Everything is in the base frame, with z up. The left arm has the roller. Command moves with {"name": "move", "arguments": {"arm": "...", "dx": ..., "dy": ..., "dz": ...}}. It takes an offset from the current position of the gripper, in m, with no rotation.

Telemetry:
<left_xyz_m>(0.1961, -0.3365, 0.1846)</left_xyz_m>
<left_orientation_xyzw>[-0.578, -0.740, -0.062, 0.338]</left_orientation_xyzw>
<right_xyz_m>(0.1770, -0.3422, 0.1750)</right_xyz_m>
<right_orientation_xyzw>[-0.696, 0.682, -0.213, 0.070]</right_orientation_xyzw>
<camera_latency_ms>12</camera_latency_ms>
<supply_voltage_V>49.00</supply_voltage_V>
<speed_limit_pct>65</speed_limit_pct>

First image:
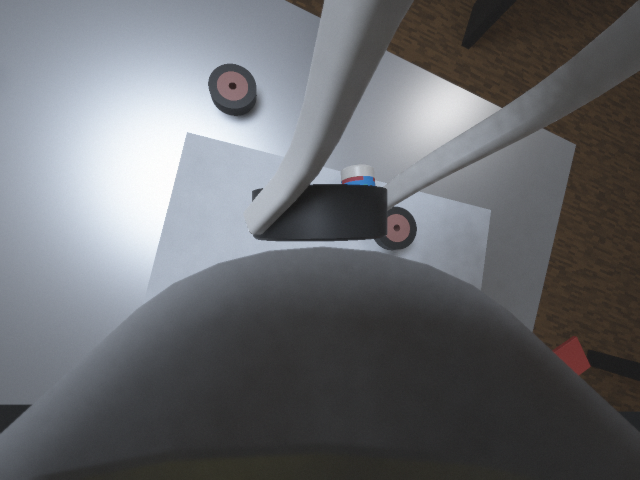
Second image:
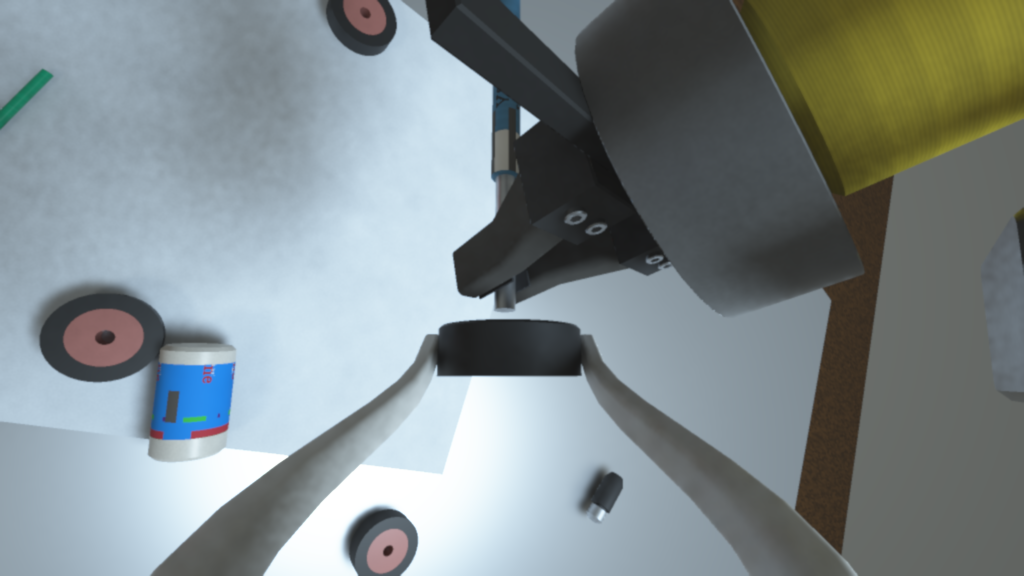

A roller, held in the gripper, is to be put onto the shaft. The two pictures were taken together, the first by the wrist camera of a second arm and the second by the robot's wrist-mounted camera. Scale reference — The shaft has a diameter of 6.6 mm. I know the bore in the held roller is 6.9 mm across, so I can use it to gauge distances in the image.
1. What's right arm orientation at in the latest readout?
[-0.696, 0.682, -0.213, 0.070]

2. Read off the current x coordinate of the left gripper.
0.1961
